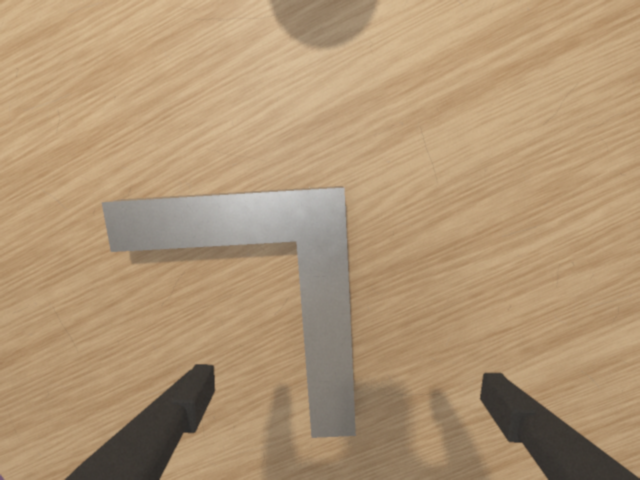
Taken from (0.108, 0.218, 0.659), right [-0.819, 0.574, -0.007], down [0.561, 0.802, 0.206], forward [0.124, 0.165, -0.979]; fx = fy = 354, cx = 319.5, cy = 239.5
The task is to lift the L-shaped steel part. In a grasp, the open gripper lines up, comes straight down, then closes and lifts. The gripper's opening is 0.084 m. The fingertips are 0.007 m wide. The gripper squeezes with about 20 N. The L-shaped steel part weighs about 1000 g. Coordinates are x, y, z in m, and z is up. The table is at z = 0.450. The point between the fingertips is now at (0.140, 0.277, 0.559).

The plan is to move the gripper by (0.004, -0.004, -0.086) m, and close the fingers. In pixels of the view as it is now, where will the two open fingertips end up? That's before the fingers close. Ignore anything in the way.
(251, 286) and (403, 290)

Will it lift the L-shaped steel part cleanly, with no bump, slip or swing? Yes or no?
No

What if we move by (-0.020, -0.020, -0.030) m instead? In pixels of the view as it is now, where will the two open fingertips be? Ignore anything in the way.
(247, 266) and (466, 273)

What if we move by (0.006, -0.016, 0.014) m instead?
(146, 376) and (454, 385)

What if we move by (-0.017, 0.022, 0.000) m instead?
(299, 399) and (561, 407)

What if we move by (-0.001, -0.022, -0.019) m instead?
(195, 300) and (430, 307)

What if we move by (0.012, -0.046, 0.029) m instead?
(4, 328) and (386, 339)

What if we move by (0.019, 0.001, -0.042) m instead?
(210, 345) and (401, 350)

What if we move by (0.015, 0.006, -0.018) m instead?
(206, 383) and (431, 389)

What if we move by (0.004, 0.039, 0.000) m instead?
(279, 470) and (529, 477)
